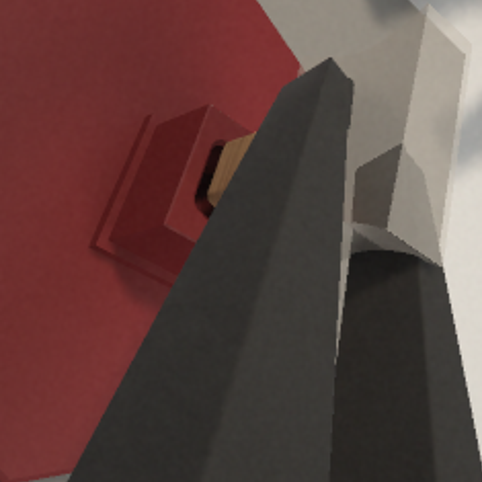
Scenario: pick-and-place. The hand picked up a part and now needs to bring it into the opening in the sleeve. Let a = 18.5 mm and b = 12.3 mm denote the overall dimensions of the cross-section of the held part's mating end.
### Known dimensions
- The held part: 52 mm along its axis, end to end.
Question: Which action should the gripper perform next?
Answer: It's lined up and straight, so slide it straight in.
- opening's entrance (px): (229, 185)
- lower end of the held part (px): (237, 183)
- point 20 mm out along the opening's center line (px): (295, 166)
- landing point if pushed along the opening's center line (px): (229, 185)
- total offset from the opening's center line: 0.01 cm
